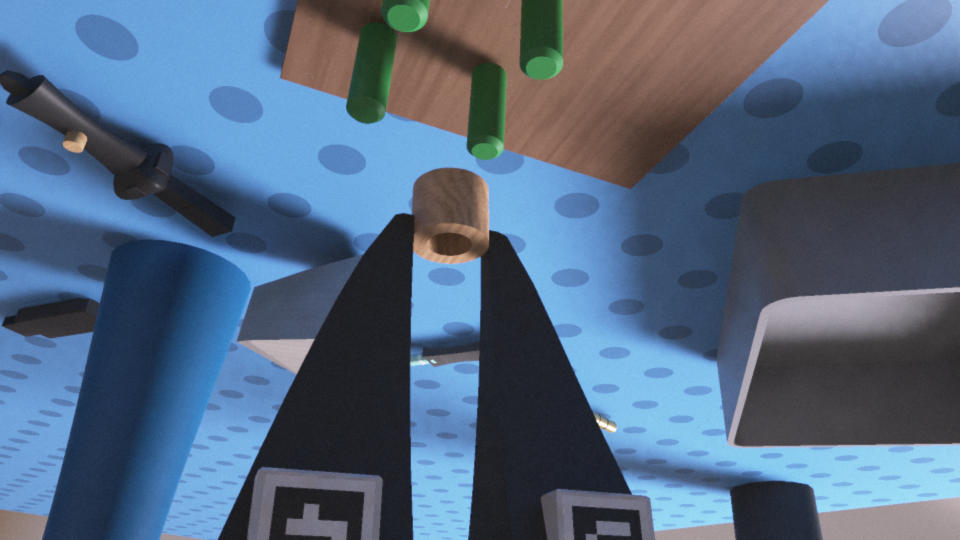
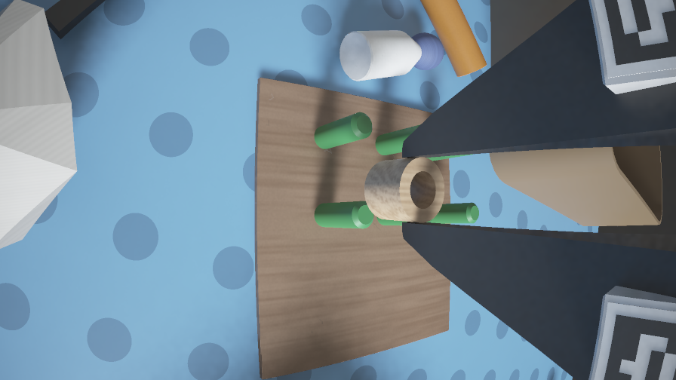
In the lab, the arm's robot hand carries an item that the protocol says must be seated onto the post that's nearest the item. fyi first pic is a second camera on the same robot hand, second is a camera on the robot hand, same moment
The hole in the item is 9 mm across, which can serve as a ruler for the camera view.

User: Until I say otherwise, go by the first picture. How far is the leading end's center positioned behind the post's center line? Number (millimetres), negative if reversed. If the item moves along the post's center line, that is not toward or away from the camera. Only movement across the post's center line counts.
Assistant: -0.7
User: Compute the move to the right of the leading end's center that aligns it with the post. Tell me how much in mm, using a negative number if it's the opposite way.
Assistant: 6.6
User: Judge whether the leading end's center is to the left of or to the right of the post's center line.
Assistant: Left
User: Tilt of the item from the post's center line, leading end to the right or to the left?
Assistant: Left
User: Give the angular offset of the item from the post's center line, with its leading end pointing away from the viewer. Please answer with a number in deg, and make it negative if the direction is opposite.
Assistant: -1
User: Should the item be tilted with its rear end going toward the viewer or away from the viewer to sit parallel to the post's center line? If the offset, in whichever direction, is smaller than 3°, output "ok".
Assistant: ok
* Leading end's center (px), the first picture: (450, 189)
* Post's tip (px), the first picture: (484, 151)
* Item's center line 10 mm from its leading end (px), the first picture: (449, 230)
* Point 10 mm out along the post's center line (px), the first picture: (482, 189)
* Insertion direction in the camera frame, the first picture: [0.05, -0.87, 0.50]
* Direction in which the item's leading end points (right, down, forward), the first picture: [-0.01, -0.88, 0.48]
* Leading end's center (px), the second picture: (386, 190)
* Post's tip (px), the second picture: (365, 214)
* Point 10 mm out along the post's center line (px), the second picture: (388, 214)
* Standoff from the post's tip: 11.2 mm
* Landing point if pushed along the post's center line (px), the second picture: (361, 192)
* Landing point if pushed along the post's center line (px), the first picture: (454, 147)
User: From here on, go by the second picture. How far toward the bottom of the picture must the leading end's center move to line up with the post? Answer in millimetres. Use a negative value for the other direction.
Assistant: 6.5
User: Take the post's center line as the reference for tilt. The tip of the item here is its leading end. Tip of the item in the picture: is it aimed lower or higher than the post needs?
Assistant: higher
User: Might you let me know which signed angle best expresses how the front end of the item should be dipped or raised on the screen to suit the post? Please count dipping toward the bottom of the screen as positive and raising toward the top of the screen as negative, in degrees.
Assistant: +3°
